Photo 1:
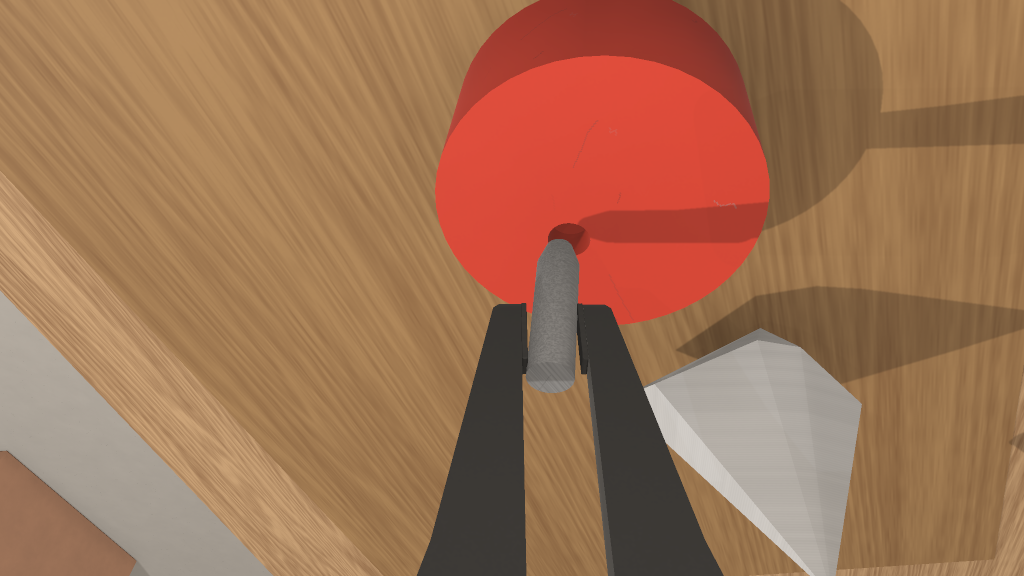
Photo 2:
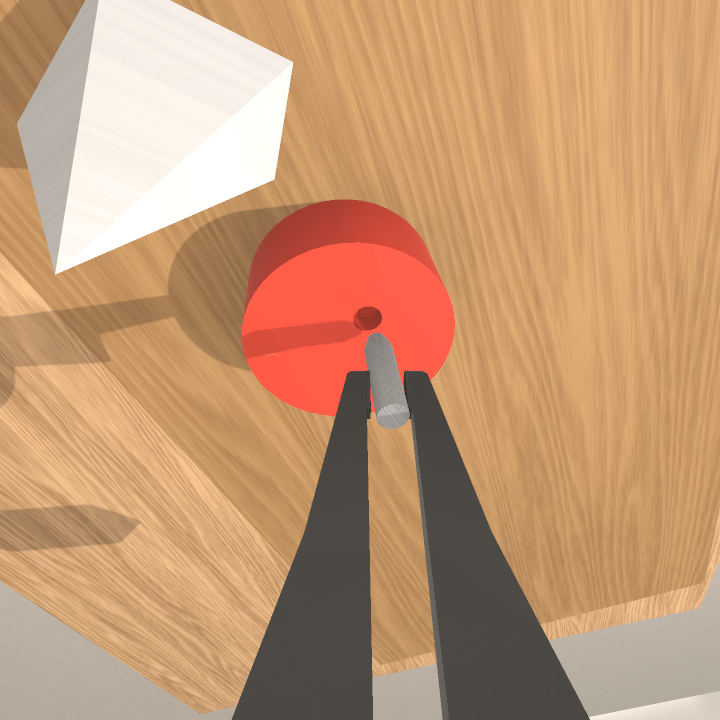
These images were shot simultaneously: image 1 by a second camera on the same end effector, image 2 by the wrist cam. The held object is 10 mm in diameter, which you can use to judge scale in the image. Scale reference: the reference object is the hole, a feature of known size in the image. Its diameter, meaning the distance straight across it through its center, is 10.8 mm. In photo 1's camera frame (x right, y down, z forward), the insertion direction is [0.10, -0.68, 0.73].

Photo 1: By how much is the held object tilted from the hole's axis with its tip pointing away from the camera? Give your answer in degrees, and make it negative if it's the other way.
-1.5
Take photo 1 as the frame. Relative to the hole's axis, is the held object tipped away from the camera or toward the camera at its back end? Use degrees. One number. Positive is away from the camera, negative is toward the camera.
1.5
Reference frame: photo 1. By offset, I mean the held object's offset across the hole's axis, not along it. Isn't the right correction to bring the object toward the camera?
No
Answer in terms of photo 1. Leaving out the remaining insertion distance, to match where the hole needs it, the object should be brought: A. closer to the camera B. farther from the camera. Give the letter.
B
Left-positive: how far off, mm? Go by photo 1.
2 mm
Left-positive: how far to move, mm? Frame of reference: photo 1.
-2 mm
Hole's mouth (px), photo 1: [568, 239]
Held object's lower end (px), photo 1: [559, 248]
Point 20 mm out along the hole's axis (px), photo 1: [565, 294]
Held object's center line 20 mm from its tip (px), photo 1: [555, 308]
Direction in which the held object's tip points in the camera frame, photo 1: [0.09, -0.70, 0.71]
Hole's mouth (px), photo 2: [367, 318]
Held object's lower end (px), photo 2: [376, 340]
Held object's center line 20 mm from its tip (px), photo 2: [383, 374]
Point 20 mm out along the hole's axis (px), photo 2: [374, 352]
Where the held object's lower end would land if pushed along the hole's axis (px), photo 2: [373, 326]
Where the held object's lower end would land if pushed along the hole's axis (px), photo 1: [560, 227]
